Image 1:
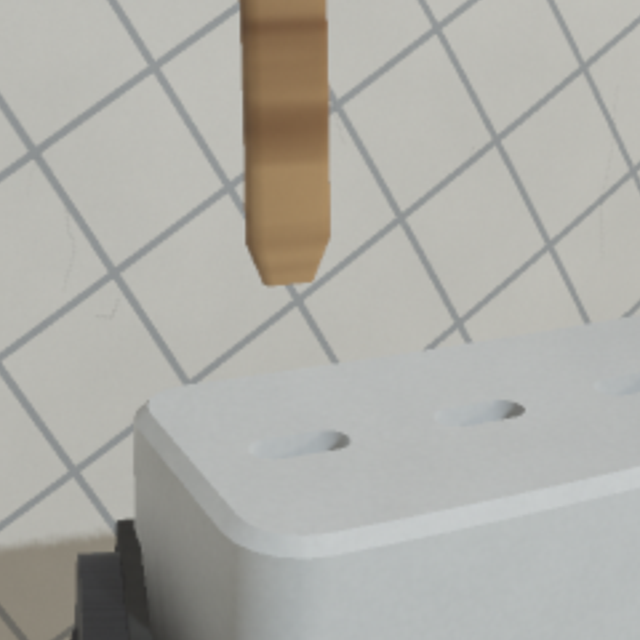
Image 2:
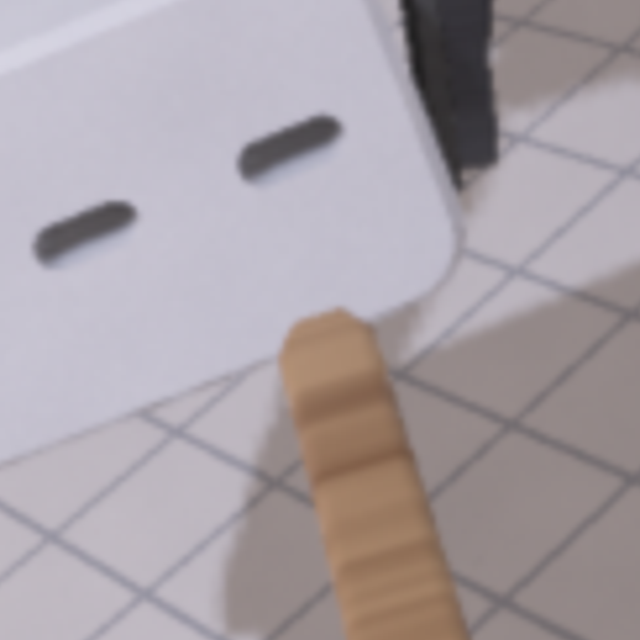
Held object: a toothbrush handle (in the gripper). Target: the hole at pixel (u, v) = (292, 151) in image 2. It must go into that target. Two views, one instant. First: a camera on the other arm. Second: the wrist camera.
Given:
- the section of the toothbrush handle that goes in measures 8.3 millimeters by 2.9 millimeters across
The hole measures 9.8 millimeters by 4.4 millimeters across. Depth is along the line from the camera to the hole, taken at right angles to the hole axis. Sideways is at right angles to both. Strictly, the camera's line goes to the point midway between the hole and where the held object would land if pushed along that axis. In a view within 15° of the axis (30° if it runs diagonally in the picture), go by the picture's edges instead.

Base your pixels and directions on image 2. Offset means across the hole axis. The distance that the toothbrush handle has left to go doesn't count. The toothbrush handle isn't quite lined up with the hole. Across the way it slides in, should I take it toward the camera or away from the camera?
toward
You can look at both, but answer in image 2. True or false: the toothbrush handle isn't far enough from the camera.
False
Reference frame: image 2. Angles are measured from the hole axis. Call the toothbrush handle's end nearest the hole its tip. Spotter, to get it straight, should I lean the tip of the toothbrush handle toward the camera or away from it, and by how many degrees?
Away from the camera, 3°
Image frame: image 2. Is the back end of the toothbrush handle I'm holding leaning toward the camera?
No.
